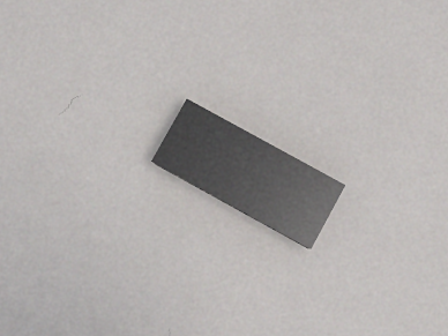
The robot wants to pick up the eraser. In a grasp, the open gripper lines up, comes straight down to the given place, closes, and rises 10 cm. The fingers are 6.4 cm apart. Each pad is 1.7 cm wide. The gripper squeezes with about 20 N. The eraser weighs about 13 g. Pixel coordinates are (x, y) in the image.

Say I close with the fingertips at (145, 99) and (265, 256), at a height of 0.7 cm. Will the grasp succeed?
No.
